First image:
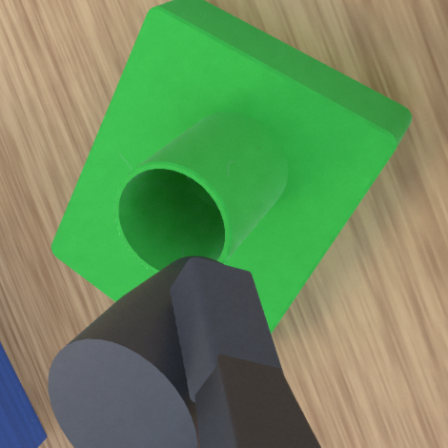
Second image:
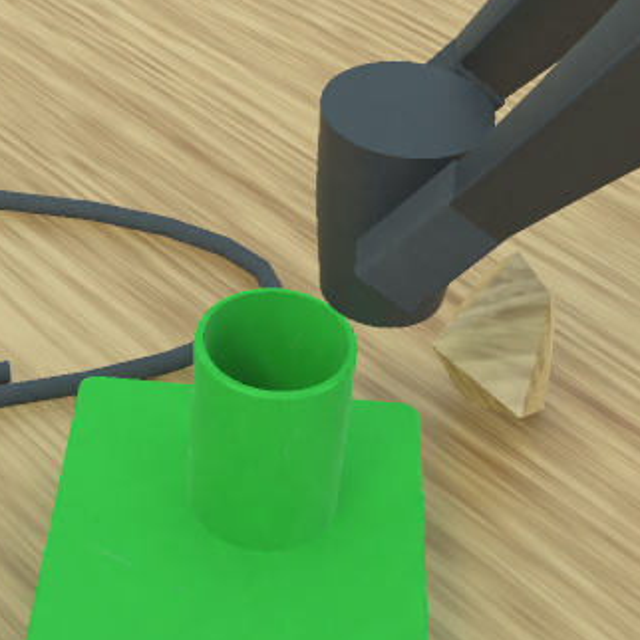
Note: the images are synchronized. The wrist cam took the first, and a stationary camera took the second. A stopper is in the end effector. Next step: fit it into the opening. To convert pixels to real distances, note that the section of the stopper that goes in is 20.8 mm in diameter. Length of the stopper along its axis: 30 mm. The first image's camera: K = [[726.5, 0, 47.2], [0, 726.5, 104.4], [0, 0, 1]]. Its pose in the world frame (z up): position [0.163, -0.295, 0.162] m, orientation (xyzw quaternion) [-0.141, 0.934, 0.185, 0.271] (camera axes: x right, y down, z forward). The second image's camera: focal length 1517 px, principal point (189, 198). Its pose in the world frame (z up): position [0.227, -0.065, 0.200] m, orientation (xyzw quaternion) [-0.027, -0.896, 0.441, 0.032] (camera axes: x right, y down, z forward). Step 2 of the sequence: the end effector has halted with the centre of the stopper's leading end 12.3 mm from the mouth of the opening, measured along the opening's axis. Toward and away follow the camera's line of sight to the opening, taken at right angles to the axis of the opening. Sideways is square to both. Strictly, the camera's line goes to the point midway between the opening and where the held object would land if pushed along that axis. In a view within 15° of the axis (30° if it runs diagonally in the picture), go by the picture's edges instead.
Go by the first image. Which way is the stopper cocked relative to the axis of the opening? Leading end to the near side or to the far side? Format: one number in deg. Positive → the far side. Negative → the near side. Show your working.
Leading end at (206, 304)
20 mm back along its center line: (151, 373)
If it were straight, that would be at (151, 373)
The difference has a component of 0.0 px to the near side
At about 5.13 px/mm, that's 0.0 / 5.13 = 0.0 mm
Its rear end leans asin(0.0 / 20) = 0° that way
Answer: 0
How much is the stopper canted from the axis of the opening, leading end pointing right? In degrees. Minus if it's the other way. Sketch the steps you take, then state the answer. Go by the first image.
Leading end at (206, 304)
20 mm back along its center line: (151, 373)
If it were straight, that would be at (151, 373)
The difference has a component of 0.0 px right
At about 7.55 px/mm, that's 0.0 / 7.55 = 0.0 mm
Its rear end leans asin(0.0 / 20) = 0° that way
Answer: 0
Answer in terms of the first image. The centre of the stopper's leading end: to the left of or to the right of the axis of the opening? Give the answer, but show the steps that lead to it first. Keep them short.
Leading end at (206, 304), opening at (169, 223)
Gap along the axis ≈ 12.3 mm
Pushed straight in, it lands at (233, 270)
Its miss has a component of 79.4 px right
Scale that way ≈ 5.83 px/mm
Offset = 79.4 / 5.83 = 13.6 mm
Answer: Right
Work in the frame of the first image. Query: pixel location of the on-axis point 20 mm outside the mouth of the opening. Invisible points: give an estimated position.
(116, 272)
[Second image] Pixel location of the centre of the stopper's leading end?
(381, 286)
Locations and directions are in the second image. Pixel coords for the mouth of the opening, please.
(276, 339)
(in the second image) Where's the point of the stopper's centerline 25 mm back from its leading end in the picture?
(403, 138)
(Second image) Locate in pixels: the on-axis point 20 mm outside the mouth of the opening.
(286, 231)
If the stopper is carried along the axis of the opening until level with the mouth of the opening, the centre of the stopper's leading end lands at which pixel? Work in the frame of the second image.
(372, 351)
